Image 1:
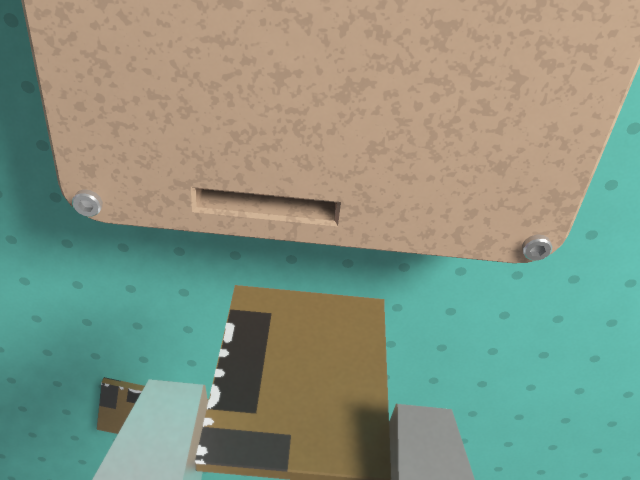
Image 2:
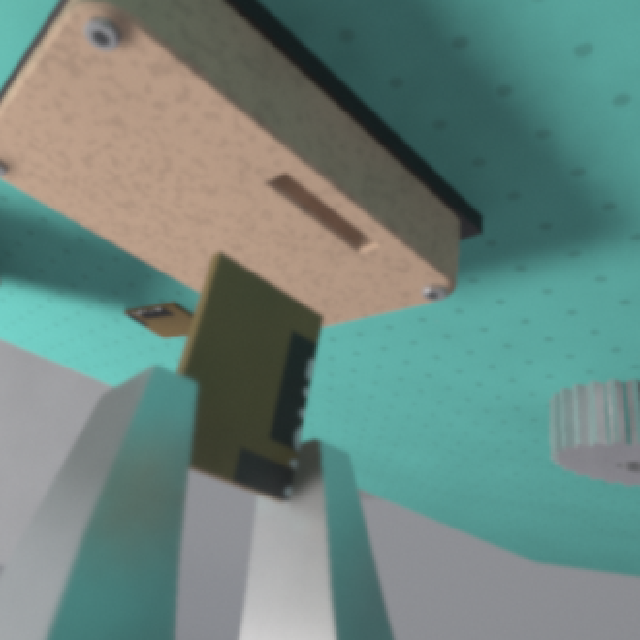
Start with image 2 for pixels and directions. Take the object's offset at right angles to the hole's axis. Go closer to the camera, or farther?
Farther.
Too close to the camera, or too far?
Too close.
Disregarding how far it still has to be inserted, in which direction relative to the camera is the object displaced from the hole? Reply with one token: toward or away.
toward
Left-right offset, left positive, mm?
7 mm
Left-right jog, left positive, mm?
-7 mm
